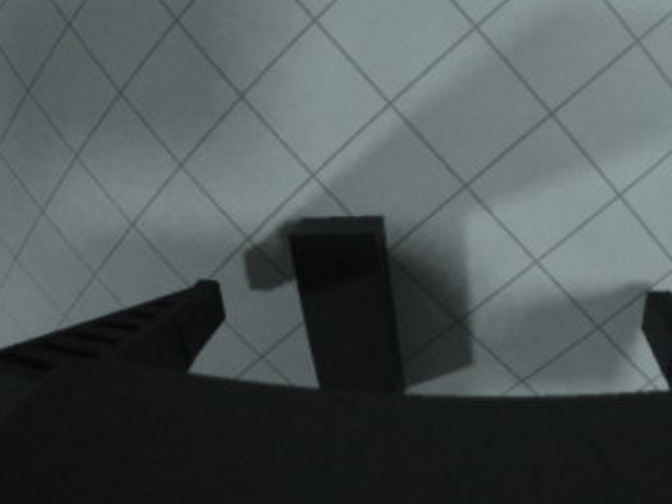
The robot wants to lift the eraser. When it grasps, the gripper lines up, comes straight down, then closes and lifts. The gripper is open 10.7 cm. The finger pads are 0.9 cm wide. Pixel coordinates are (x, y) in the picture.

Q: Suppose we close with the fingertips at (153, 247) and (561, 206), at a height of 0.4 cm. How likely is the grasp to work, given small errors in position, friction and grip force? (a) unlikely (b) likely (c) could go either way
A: b
